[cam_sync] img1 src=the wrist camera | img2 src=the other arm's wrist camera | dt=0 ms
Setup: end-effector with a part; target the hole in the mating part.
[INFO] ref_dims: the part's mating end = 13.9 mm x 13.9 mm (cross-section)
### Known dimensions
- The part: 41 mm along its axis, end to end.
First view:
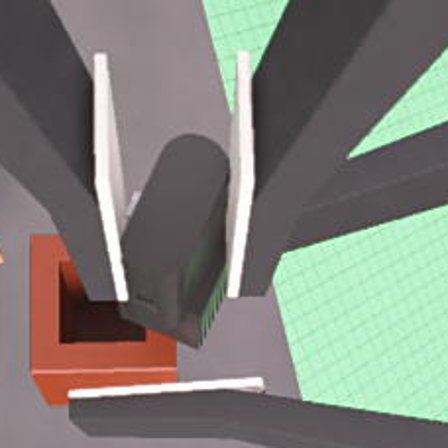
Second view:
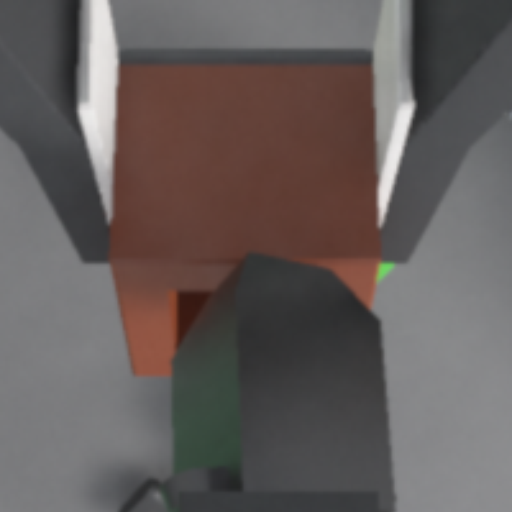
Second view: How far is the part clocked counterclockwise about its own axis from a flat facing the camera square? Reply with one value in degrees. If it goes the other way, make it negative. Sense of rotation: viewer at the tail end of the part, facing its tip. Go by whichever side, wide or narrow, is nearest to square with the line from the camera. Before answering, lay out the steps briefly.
Across its tip, its midline runs from (230, 272) to (308, 288)
Square to the camera, that would run from (226, 283) to (314, 278)
So it's rolled about 28° clockwise
=> -28
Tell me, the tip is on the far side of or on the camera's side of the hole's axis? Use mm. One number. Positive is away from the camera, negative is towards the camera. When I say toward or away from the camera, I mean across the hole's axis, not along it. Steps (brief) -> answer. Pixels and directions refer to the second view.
The second view: tip at (270, 280), hole at (245, 325)
The first view: tip at (178, 307), hole at (102, 301)
Let g be the gap along the axis, d the offset away from the second view's camera, and s the offset to the right in the second view
s ≈ 2.4 mm
In the second view it looks -4.0 mm out along the axis: 0.89 g + 0.45 d = -4.0
In the first view it looks 12.1 mm across the axis (right is positive): -0.98 d - 0.2 s = 12.1
Solving: g = 2.0 mm, d = -12.8 mm
=> -12.8
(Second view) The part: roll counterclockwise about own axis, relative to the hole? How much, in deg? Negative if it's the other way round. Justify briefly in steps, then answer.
Across its tip, its midline runs from (230, 272) to (308, 288)
Matched to the hole, that would run from (226, 282) to (314, 279)
So it's rolled about 25° clockwise
=> -25
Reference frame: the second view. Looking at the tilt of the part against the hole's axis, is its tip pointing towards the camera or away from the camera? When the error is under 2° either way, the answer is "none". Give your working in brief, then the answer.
If it were straight, the part would be seen about 61° from end-on
It's seen about 61° from end-on
Its tail end leans 61 - 61 = 0°
=> none
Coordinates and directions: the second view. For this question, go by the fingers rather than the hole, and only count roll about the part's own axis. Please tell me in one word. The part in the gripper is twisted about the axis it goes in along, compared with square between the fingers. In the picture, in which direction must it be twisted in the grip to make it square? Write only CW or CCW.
CCW
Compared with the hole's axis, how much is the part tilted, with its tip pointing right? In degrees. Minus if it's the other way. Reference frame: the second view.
-2
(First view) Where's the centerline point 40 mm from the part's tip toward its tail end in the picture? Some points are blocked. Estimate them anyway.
(175, 207)
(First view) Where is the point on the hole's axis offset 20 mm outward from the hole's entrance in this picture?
(90, 252)
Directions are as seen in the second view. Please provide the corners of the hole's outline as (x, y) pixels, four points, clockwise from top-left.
(167, 289), (323, 289), (314, 357), (175, 357)
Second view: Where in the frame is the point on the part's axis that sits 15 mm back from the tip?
(277, 435)
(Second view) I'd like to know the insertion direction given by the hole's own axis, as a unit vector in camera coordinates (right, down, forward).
[0.00, -0.95, 0.31]
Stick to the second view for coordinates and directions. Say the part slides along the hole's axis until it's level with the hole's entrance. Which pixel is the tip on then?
(270, 260)
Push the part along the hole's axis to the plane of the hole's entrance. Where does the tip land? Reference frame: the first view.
(178, 311)
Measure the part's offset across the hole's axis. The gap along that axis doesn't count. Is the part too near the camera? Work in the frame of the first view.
Yes
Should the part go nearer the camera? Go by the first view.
No
